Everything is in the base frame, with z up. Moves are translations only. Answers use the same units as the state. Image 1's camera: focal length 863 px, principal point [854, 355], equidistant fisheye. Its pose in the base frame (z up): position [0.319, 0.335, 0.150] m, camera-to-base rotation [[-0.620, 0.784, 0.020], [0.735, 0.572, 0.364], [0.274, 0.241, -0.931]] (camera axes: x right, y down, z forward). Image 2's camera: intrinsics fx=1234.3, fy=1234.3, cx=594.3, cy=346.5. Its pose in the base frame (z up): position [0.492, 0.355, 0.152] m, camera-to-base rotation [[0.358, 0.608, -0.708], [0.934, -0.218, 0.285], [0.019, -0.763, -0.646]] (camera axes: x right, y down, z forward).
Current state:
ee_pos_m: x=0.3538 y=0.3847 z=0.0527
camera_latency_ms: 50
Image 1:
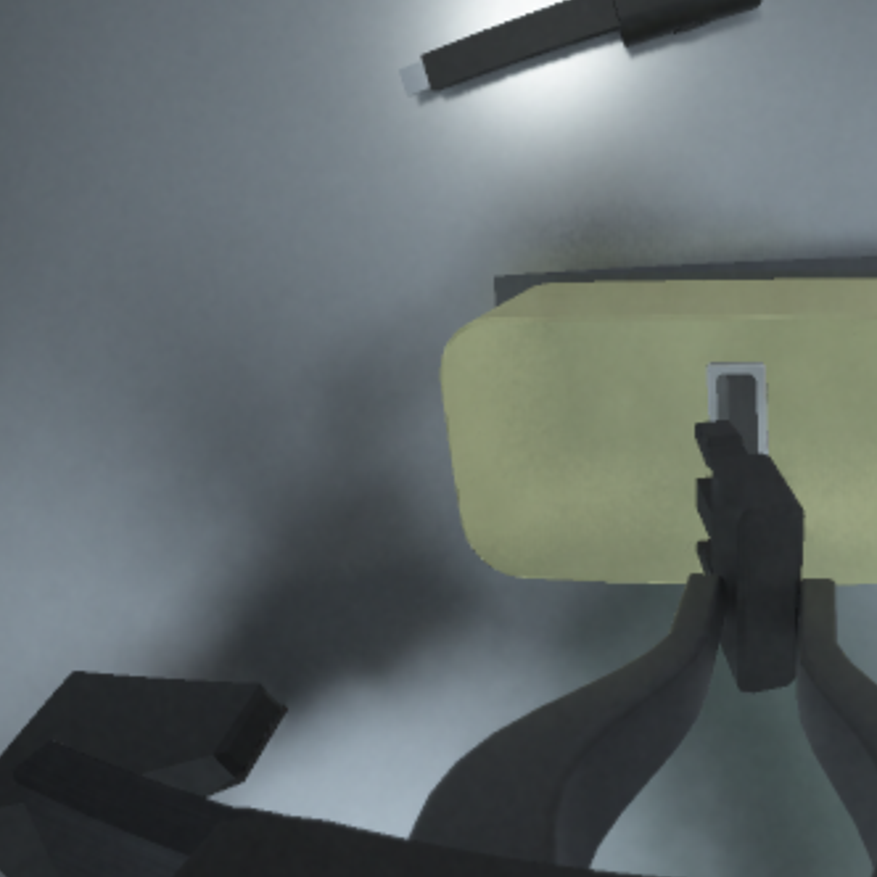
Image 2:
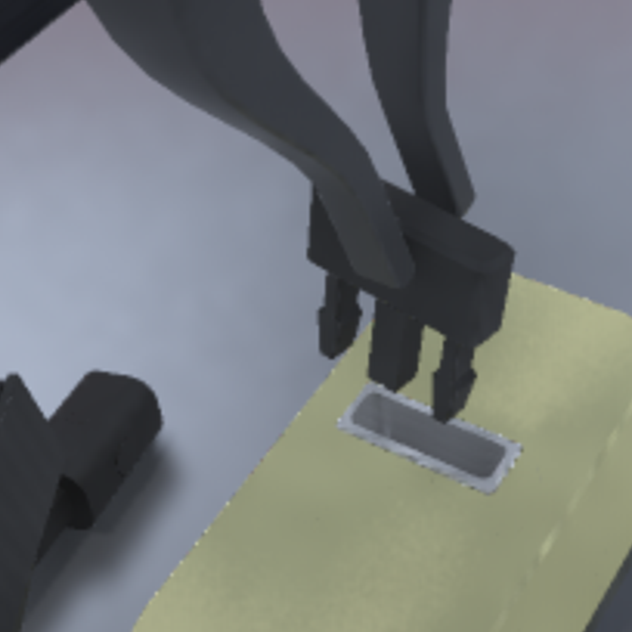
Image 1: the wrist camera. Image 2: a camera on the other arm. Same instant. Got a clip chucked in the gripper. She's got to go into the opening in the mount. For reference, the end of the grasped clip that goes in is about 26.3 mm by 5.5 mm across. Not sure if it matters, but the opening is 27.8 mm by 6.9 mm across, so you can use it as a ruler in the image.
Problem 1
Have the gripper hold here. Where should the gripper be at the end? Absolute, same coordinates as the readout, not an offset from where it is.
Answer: x=0.3538 y=0.3847 z=0.0527
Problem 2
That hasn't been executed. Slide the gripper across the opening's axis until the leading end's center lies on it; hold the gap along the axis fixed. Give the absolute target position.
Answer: x=0.3526 y=0.3867 z=0.0533
